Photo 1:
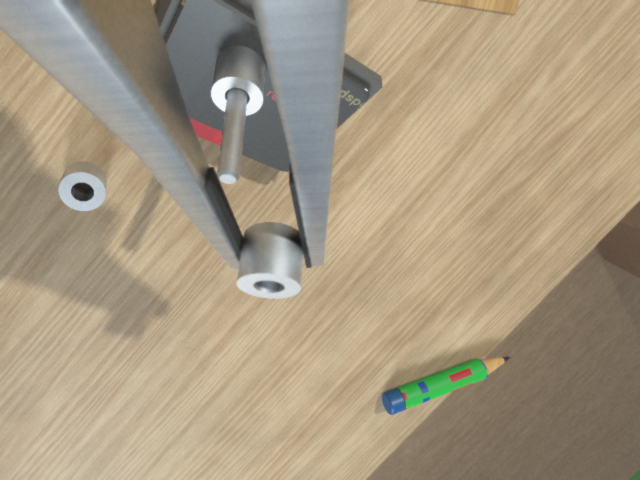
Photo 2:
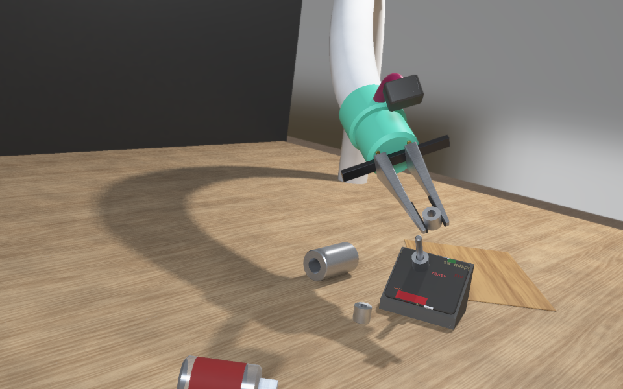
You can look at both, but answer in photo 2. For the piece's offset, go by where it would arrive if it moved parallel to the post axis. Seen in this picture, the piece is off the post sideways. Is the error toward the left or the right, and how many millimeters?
Toward the right, 14.2 mm
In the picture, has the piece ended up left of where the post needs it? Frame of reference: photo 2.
No
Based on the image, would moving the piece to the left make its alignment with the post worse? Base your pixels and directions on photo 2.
No
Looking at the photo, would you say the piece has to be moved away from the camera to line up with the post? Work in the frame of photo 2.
No
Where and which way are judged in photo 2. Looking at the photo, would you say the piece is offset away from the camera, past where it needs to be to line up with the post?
Yes
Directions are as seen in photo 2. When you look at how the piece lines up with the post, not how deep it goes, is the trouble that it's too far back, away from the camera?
Yes
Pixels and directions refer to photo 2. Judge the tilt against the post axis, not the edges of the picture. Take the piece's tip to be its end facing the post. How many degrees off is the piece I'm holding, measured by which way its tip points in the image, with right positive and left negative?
3°
